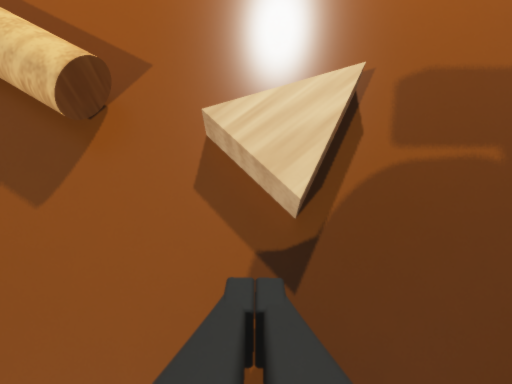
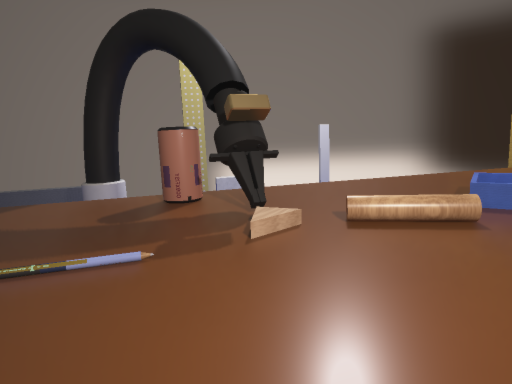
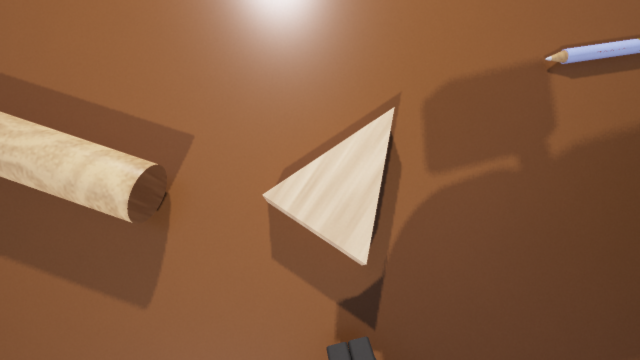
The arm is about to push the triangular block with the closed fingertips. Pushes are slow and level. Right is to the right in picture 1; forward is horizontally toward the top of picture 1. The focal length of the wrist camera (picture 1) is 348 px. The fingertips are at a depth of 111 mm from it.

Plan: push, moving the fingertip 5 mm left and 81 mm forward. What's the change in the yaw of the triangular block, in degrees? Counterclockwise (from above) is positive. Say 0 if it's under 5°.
-24

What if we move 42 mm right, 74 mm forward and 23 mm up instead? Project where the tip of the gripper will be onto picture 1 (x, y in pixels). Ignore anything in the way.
(371, 79)

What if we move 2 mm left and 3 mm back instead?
(248, 312)

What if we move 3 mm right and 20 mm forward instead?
(262, 243)

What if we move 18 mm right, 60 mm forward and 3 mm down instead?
(299, 153)

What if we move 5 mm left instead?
(237, 302)

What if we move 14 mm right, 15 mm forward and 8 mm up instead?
(298, 248)
